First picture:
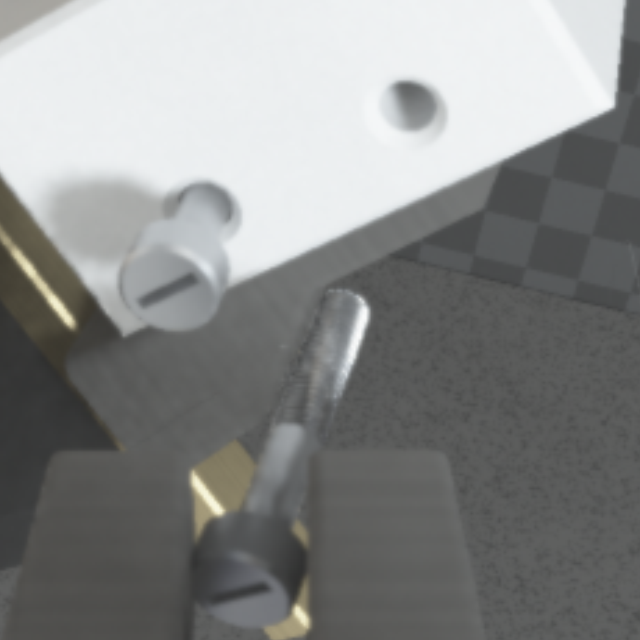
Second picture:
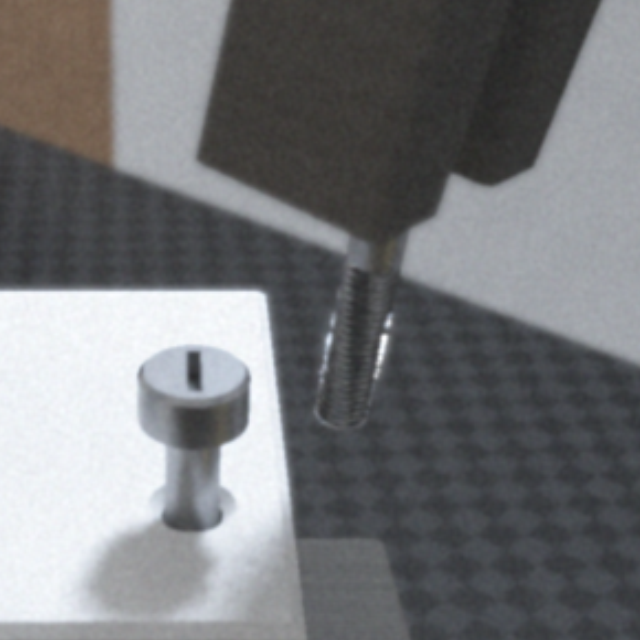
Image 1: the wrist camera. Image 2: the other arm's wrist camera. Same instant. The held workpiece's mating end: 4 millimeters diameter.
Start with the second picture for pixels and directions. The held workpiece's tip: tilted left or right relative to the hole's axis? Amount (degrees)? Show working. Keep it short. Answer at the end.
Tip at [340, 413]
10 mm back along its center line: [363, 306]
If it were straight, that would be at [349, 293]
The difference has a component of 13.8 px right
At about 14.58 px/mm, that's 13.8 / 14.58 = 0.9 mm
Its back end leans asin(0.9 / 10) = 5° that way, so its tip points left
Answer: 5 degrees left
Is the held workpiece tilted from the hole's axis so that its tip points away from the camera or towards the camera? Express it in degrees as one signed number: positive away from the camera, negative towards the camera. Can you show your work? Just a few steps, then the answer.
Tip at [340, 413]
10 mm back along its center line: [363, 306]
If it were straight, that would be at [349, 293]
The difference has a component of 10.6 px towards the camera
At about 7.09 px/mm, that's 10.6 / 7.09 = 1.5 mm
Its back end leans asin(1.5 / 10) = 9° that way, so its tip points away from the camera
Answer: 9
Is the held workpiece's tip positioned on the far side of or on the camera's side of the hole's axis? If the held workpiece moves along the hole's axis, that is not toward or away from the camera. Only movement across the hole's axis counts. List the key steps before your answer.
The second picture: tip at [340, 413], hole at [188, 365]
The first picture: tip at [344, 308], hole at [405, 112]
Let g be the gap along the axis, d the offset away from the second picture's camera, and s the offset to the right in the second picture
s ≈ 11.8 mm
In the second picture it looks -3.4 mm out along the axis: 0.85 g + 0.53 d - 0.03 s = -3.4
In the first picture it looks 15.5 mm out along the axis: 0.49 g - 0.58 d + 0.65 s = 15.5
Solving: g = 3.2 mm, d = -10.8 mm
Answer: Camera's side
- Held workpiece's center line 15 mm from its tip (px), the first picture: [291, 450]
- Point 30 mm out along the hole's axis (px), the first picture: [336, 347]
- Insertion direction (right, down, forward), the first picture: [0.17, -0.50, 0.85]
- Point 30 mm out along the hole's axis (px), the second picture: [192, 2]
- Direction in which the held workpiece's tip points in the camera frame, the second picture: [-0.08, 0.76, 0.64]
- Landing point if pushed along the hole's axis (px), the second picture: [338, 449]
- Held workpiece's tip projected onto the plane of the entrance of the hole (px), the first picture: [351, 285]
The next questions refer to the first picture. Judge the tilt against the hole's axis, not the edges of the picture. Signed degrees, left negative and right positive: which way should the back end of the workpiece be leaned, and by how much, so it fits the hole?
+3°
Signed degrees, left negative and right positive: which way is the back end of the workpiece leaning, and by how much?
-3°
